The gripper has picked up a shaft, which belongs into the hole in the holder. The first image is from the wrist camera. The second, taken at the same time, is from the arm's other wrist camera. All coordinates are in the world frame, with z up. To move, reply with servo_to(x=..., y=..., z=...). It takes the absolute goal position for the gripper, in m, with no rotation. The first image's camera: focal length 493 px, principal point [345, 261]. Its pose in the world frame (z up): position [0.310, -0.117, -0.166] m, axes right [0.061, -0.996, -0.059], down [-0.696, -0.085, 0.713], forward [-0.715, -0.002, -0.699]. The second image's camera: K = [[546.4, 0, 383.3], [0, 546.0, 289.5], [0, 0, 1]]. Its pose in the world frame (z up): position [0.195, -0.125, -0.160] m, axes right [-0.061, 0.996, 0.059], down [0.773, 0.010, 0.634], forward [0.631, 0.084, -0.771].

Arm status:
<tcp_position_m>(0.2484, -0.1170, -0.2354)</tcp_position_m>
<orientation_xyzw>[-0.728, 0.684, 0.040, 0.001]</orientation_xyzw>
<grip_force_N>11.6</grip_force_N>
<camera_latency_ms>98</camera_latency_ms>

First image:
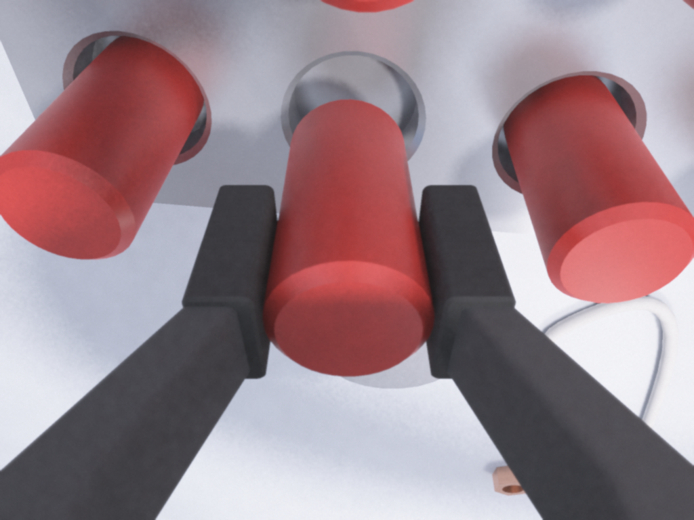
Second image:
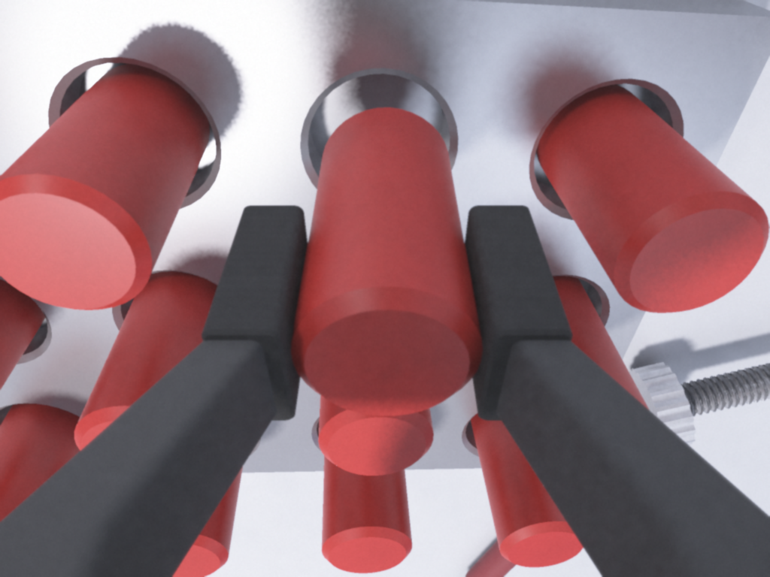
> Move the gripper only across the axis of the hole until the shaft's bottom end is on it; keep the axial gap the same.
servo_to(x=0.2497, y=-0.1177, z=-0.2354)
